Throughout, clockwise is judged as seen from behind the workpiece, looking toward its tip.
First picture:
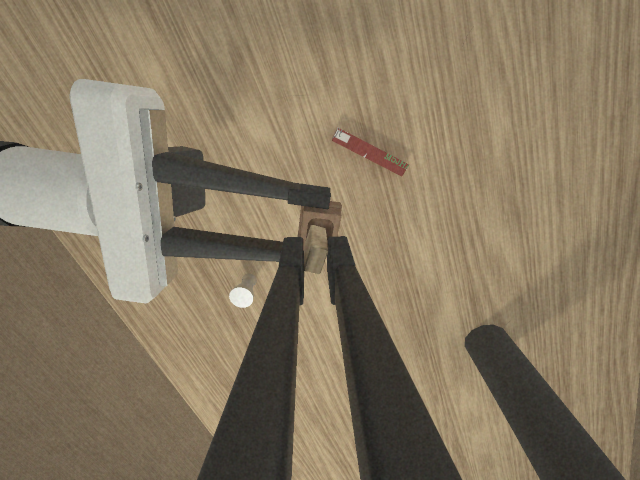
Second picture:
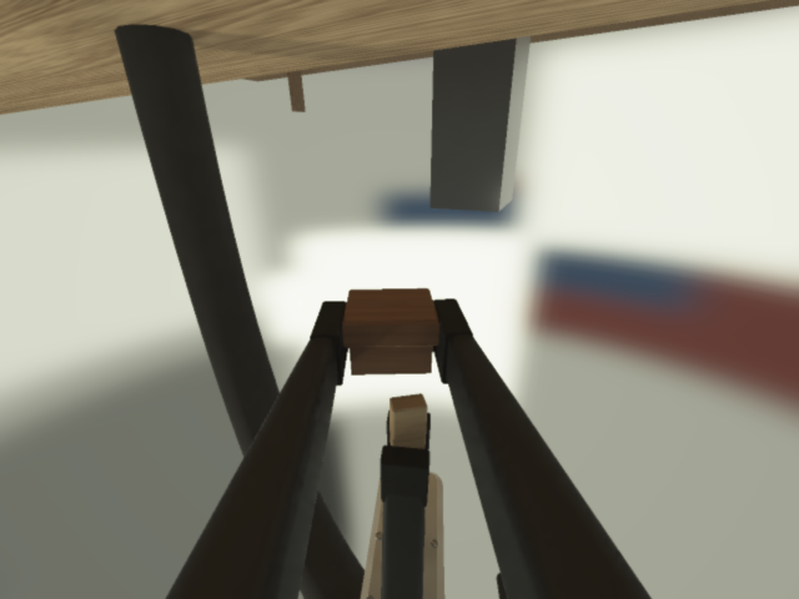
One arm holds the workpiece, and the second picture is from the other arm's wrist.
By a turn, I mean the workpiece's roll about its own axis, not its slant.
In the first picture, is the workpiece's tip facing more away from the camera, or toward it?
away

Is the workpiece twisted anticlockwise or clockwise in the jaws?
clockwise

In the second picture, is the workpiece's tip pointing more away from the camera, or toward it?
toward

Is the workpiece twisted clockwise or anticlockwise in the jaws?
clockwise
